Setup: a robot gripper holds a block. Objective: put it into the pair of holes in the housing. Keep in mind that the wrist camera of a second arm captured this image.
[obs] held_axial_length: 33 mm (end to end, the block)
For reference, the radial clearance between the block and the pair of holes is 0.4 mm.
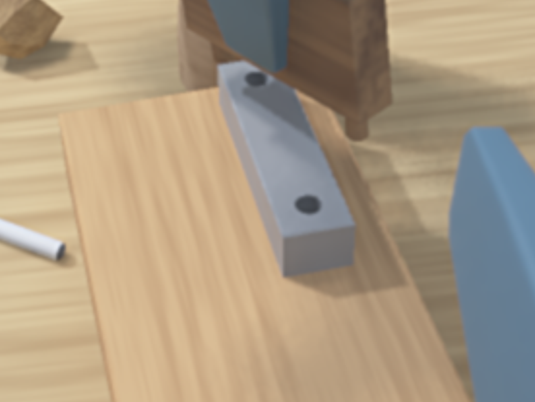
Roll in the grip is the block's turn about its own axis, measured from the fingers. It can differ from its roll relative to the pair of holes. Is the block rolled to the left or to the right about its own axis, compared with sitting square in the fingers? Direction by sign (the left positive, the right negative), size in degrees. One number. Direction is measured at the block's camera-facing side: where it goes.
-1
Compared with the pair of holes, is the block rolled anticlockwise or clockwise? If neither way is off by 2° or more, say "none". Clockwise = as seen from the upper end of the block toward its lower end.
Anticlockwise
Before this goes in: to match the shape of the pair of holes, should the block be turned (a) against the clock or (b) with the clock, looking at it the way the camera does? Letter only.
b
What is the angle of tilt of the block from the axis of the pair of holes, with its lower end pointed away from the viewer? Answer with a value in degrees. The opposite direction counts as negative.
-3
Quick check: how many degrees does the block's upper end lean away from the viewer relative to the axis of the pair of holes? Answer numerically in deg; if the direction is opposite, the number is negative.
3
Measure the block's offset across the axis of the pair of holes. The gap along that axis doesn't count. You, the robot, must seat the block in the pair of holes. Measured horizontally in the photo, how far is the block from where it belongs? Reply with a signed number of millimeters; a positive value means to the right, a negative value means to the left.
+1.1 mm
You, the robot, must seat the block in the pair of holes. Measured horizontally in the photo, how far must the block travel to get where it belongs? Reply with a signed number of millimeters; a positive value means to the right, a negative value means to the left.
-1.1 mm
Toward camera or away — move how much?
2.6 mm toward the camera.
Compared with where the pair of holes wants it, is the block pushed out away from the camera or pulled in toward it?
Pushed out
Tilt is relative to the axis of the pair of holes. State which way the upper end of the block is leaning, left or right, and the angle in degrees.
Left, 6 degrees
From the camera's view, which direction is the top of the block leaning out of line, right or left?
Left
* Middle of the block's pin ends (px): [287, 96]
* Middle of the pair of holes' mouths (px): [281, 137]
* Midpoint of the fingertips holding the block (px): [280, 47]
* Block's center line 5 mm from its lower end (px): [284, 75]
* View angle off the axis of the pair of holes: 49°
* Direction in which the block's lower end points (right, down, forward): [0.16, 0.82, 0.55]
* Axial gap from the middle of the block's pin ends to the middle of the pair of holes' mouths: 0.0080 m
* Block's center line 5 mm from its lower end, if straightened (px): [287, 75]
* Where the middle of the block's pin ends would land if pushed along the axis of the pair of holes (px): [286, 128]
